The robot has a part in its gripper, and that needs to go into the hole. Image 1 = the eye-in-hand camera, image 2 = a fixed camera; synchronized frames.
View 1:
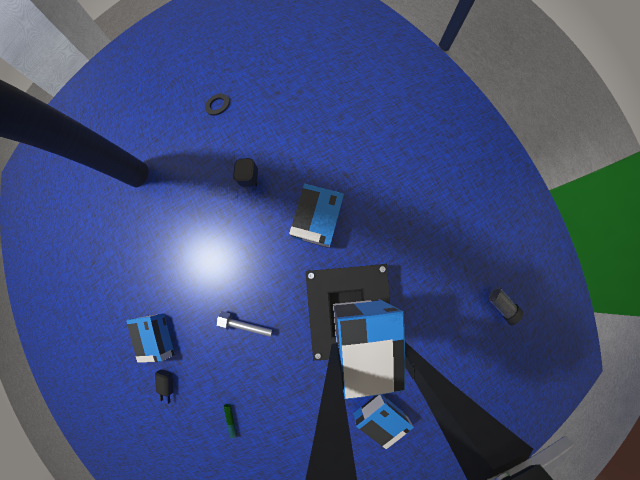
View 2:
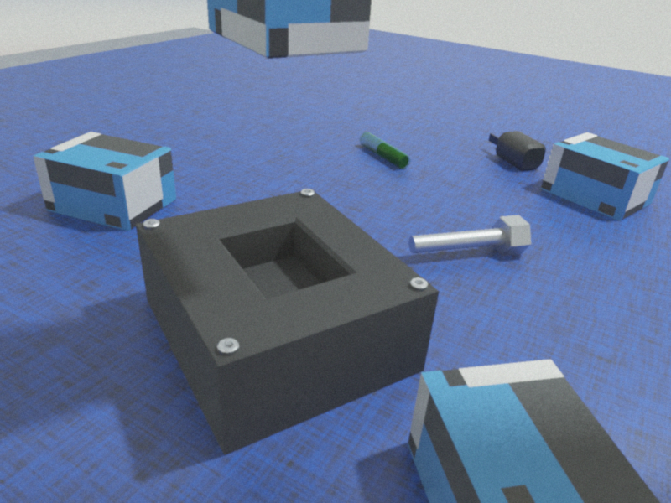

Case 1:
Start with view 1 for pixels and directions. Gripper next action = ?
It's lined up and straight, so push it straight in.
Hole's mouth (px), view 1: [348, 313]
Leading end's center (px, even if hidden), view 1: [358, 331]
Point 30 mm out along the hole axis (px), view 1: [351, 319]
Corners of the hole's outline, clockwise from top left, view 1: [329, 293], [363, 289], [366, 333], [332, 337]
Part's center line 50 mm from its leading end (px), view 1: [370, 352]
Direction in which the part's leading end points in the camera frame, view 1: [0.01, 0.11, 0.99]
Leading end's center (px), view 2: [284, 41]
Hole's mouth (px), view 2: [282, 253]
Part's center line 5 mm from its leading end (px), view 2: [284, 24]
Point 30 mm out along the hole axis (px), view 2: [283, 183]
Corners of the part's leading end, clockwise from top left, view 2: [212, 31], [296, 28], [363, 52], [267, 58]
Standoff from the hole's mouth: 80 mm
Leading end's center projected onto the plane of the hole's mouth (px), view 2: [282, 253]
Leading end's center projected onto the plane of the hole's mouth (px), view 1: [348, 314]

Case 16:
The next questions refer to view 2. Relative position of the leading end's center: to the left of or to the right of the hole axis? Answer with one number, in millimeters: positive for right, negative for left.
0
